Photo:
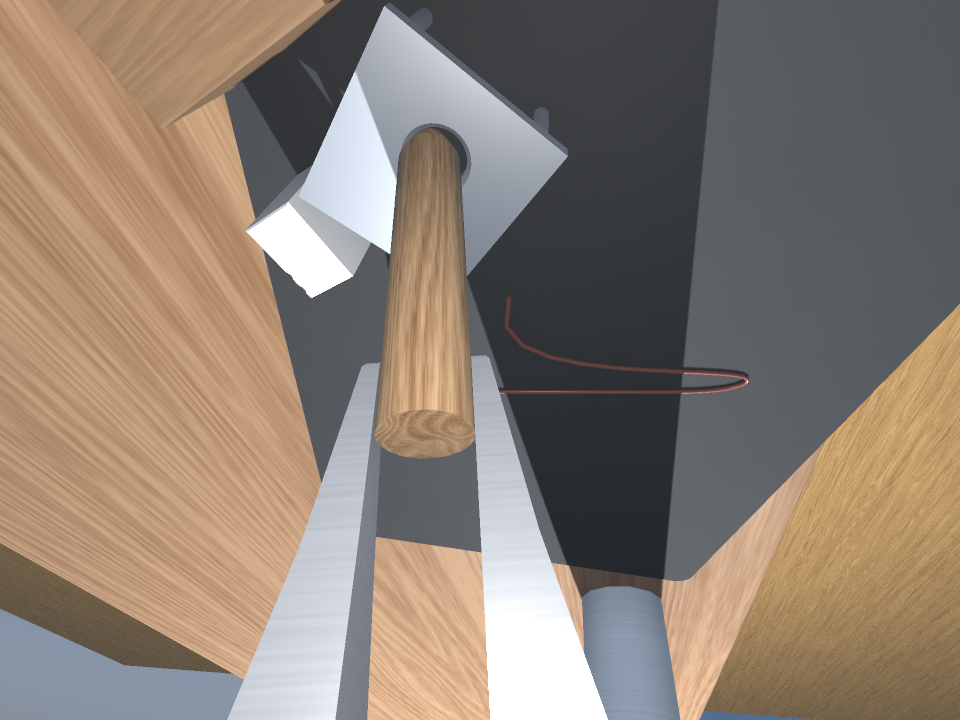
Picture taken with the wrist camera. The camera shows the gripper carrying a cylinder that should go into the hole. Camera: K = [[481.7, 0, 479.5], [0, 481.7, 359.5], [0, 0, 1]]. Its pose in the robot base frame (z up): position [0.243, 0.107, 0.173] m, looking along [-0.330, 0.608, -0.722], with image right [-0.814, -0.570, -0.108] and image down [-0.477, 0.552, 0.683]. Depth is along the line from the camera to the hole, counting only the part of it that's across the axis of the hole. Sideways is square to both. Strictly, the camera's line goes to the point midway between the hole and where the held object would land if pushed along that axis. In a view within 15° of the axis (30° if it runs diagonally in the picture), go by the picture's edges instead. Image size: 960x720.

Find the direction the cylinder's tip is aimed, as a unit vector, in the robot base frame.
[0.22, -0.04, -0.97]

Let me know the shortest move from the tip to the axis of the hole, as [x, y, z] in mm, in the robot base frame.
[-3.7, 4.2, 0.0]

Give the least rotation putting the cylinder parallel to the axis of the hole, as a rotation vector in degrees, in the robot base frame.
[2, 13, 0]

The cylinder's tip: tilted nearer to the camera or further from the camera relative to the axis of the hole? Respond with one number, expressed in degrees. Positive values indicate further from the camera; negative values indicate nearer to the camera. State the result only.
-4

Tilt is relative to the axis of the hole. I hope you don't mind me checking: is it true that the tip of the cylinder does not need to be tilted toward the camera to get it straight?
Yes

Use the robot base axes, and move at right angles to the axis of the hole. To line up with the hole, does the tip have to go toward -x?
Yes

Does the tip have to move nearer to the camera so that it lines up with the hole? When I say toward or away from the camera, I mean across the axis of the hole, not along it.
No

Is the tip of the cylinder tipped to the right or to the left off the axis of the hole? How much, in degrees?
Left, 13°

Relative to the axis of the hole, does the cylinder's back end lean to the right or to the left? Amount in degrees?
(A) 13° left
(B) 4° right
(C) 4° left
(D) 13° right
D

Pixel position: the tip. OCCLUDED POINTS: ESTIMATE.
(429, 145)

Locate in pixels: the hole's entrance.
(435, 161)

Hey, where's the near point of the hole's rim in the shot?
(449, 133)

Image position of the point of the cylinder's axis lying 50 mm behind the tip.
(428, 273)

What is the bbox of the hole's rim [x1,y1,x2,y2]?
[405, 128, 466, 190]

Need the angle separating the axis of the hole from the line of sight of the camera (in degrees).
24°

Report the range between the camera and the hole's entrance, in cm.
14.7 cm

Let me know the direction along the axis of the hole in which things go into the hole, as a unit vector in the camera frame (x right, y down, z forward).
[0.11, -0.68, 0.72]

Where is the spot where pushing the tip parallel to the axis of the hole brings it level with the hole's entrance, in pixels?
(432, 140)
